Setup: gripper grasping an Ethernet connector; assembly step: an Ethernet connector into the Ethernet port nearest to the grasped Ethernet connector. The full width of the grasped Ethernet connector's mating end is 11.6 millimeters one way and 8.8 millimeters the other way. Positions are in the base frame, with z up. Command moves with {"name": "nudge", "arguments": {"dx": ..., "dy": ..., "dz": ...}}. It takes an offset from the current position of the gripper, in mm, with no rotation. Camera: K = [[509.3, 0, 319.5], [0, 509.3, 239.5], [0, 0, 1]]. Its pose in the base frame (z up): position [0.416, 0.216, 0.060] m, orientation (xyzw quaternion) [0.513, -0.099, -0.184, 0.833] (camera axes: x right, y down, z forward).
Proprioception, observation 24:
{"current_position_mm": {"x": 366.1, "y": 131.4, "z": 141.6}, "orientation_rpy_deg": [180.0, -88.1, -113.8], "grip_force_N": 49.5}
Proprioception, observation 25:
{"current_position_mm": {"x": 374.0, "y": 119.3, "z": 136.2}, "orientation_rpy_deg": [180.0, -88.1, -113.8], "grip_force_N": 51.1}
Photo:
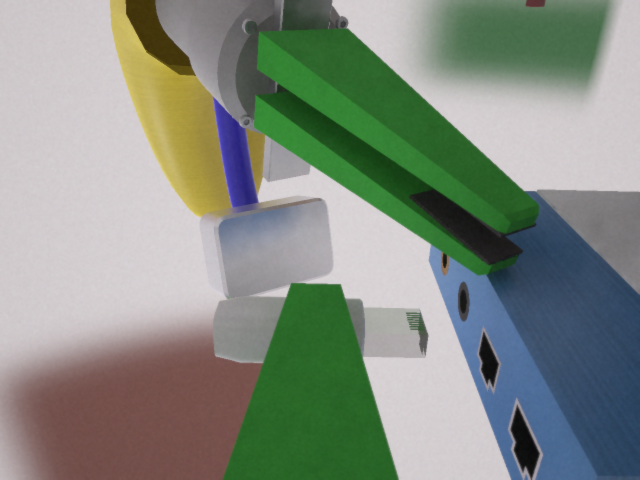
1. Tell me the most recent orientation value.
[180.0, -88.1, -113.8]

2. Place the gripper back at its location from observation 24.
{"name": "nudge", "arguments": {"dx": -7.9, "dy": 12.1, "dz": 5.4}}

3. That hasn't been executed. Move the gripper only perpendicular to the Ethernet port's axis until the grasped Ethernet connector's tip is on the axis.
{"name": "nudge", "arguments": {"dx": 2.4, "dy": 5.4, "dz": 2.8}}

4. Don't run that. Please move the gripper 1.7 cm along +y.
{"name": "nudge", "arguments": {"dx": 0.0, "dy": 17.0, "dz": 0.0}}
